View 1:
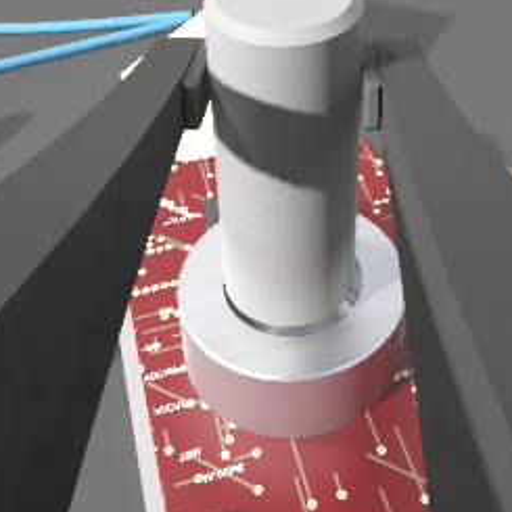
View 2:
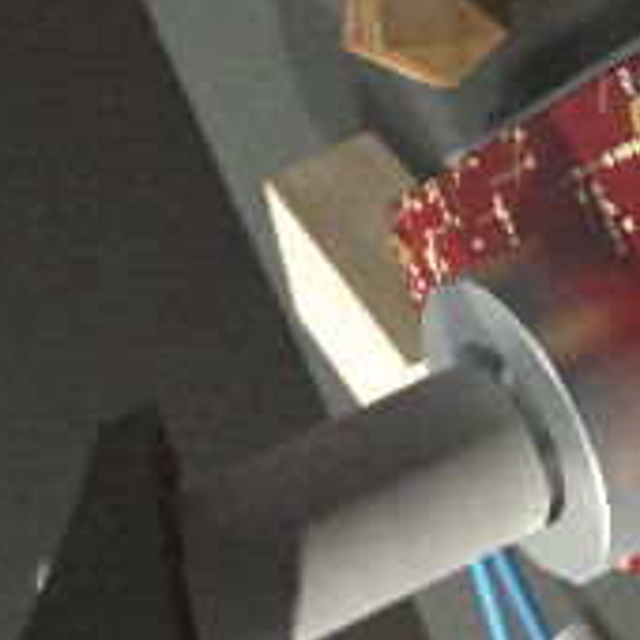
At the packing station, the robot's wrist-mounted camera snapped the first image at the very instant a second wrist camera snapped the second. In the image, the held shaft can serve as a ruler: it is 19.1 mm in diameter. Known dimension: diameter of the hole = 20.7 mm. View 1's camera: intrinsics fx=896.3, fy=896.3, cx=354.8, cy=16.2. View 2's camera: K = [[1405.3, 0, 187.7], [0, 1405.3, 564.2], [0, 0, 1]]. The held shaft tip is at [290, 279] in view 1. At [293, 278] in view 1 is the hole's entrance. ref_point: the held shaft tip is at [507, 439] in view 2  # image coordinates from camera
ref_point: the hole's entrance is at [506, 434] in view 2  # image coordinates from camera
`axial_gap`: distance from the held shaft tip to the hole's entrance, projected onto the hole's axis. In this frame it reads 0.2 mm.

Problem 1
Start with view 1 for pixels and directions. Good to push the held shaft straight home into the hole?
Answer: Yes. It's lined up and straight, so guide it straight in.
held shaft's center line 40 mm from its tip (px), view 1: [285, 56]
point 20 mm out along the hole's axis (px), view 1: [291, 177]
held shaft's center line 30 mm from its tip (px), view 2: [247, 567]
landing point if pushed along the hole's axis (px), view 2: [508, 438]
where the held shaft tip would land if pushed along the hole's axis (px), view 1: [290, 280]
